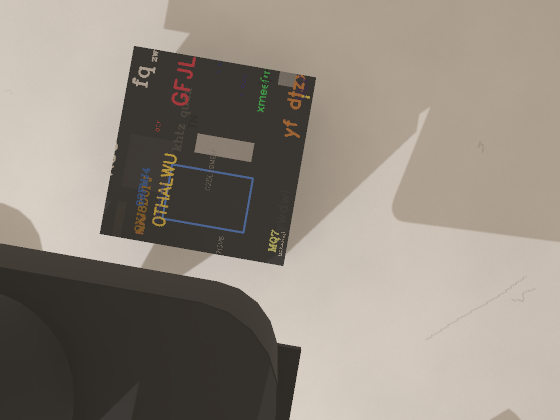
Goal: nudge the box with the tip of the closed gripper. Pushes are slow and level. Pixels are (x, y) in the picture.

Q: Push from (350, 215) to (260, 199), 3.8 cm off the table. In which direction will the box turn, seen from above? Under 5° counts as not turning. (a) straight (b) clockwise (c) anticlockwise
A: b
